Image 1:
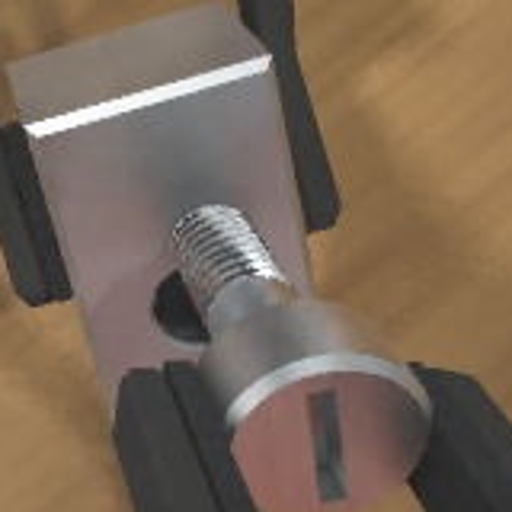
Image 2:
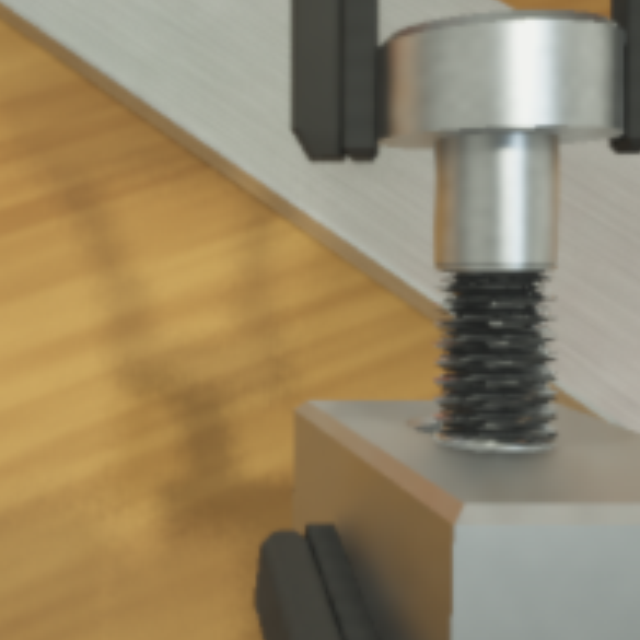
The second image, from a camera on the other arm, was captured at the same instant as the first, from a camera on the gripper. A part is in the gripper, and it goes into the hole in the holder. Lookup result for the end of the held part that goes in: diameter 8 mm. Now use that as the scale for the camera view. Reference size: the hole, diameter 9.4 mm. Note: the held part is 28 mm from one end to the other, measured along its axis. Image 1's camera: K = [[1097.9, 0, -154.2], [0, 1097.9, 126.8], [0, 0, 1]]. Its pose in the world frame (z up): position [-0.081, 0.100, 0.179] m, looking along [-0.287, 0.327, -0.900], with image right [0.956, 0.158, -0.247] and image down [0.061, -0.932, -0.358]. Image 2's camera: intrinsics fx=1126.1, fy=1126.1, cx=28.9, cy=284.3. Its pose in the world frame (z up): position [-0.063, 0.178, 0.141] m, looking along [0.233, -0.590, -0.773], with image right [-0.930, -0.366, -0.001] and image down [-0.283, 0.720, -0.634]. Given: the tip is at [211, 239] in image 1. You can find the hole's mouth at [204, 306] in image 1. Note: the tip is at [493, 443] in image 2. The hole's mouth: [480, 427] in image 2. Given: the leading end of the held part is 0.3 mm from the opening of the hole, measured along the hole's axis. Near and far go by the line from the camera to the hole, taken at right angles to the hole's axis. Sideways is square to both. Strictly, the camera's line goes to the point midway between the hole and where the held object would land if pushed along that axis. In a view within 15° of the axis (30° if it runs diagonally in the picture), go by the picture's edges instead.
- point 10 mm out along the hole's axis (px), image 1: [236, 370]

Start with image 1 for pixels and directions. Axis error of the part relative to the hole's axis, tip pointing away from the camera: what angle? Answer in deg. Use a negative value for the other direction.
-2

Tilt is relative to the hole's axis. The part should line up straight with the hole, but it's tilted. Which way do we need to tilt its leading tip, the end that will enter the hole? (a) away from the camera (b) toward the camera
a
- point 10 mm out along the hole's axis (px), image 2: [483, 292]
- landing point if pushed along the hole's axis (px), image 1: [210, 237]
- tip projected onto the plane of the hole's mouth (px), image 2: [493, 447]
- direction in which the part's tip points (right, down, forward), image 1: [0.00, -0.44, 0.90]
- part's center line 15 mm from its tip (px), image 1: [266, 338]
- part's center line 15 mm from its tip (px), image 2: [495, 220]

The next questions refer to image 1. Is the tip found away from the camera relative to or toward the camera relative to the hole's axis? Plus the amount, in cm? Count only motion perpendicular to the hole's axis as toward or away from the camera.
0.7 cm toward
